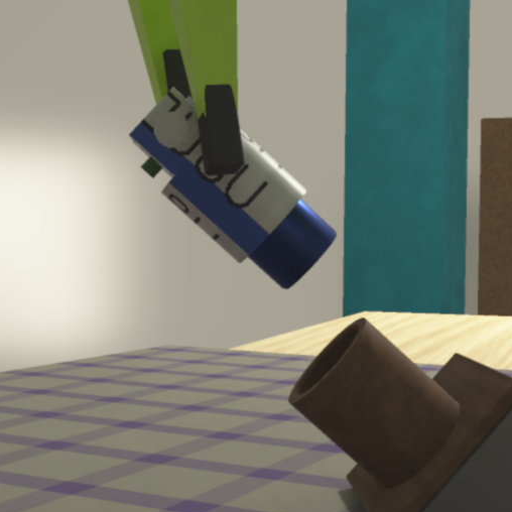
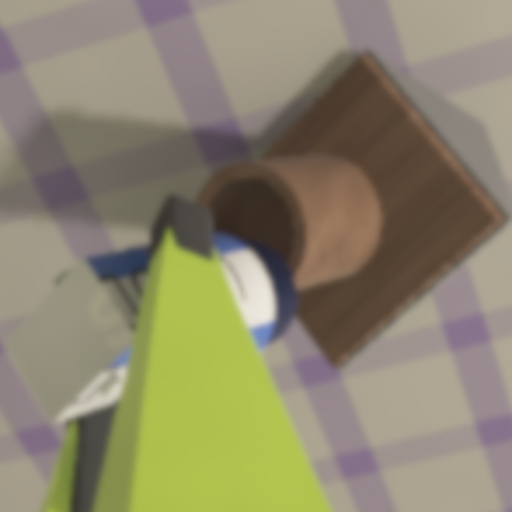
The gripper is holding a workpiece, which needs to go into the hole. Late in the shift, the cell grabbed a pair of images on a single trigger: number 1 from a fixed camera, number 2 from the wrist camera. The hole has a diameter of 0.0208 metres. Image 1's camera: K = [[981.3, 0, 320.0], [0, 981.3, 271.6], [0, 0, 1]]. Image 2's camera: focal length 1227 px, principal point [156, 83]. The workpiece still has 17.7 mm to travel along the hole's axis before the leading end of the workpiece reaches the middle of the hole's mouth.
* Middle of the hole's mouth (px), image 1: [326, 359]
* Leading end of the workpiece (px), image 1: [311, 261]
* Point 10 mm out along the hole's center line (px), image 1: [295, 331]
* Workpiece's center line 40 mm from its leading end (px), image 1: [184, 145]
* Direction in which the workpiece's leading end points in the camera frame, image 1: [0.73, 0.67, 0.12]
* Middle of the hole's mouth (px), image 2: [247, 230]
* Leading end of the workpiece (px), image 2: [254, 292]
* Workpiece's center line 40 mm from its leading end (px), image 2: [110, 329]
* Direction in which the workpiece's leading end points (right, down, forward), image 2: [0.60, -0.01, 0.80]
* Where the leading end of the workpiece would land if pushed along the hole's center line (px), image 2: [305, 279]
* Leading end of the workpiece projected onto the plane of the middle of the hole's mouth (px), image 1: [365, 311]
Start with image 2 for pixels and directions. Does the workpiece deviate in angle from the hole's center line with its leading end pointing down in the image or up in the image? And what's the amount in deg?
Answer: 0 deg
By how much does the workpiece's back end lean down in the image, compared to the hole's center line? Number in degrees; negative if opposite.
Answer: 0
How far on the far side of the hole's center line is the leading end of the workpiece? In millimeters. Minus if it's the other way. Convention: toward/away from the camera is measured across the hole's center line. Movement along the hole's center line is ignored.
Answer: -10.3
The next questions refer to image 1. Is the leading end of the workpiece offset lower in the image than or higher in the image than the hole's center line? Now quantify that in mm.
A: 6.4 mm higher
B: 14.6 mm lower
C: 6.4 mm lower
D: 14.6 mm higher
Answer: D
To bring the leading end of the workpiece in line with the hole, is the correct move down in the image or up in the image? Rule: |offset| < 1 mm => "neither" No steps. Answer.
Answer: Down
